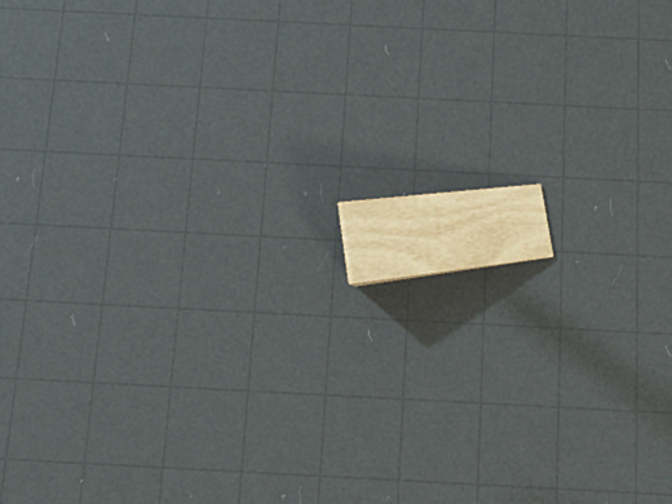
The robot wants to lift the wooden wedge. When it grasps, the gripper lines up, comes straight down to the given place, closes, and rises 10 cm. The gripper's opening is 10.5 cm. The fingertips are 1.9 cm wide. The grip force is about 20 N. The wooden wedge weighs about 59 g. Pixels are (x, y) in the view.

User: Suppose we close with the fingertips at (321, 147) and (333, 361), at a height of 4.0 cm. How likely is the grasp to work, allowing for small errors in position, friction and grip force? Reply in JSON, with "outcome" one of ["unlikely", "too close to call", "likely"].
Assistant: {"outcome": "too close to call"}
